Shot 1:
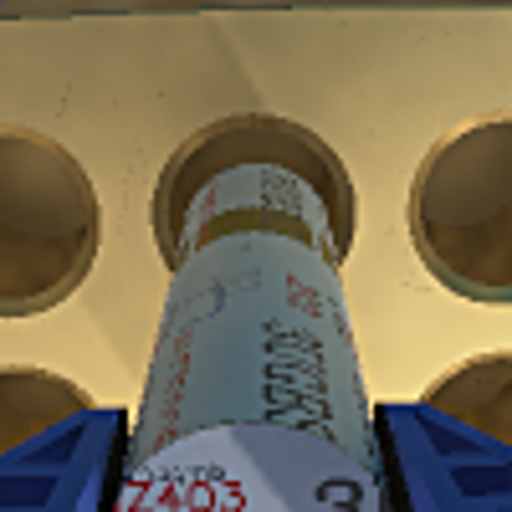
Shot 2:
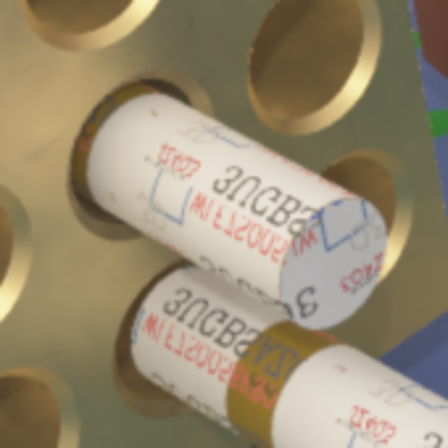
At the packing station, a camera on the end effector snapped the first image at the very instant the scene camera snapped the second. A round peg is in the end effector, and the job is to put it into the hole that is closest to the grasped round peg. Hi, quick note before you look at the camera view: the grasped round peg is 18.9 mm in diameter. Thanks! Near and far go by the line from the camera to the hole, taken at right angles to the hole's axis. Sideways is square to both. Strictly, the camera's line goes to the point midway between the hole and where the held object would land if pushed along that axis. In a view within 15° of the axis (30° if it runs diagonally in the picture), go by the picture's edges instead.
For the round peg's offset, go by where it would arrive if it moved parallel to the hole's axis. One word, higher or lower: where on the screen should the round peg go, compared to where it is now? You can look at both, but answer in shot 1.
higher
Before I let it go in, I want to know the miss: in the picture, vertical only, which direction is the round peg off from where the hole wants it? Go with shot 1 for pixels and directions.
Down
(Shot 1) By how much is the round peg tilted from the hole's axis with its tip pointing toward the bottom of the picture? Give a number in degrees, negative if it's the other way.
0
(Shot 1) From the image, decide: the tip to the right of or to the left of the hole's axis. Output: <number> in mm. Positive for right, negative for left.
+0.3
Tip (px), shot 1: [256, 234]
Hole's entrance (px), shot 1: [254, 215]
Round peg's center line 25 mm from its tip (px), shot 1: [255, 294]
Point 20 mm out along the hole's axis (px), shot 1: [256, 258]
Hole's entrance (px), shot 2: [185, 335]
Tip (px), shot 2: [182, 324]
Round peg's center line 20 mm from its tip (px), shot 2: [263, 372]
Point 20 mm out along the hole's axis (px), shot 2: [264, 385]
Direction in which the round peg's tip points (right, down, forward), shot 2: [-0.73, -0.20, 0.66]
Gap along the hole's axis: 0.3 mm
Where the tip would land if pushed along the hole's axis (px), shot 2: [181, 323]
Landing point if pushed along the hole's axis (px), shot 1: [256, 234]
